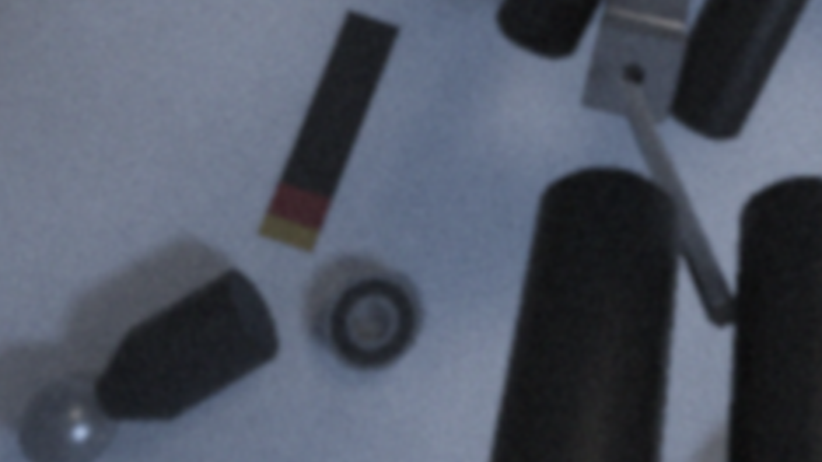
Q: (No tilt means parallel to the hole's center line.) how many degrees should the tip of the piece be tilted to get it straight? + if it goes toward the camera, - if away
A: +12°
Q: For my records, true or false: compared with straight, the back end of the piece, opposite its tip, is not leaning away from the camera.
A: True
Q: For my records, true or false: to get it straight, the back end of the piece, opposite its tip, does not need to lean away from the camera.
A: False
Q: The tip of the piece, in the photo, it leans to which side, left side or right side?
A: left
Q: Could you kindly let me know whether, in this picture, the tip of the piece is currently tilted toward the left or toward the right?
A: The tip is tilted toward the left.
